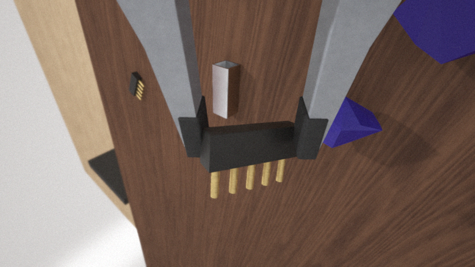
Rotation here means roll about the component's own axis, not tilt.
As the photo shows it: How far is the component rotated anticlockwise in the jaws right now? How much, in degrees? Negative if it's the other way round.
31

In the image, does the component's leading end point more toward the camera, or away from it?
away
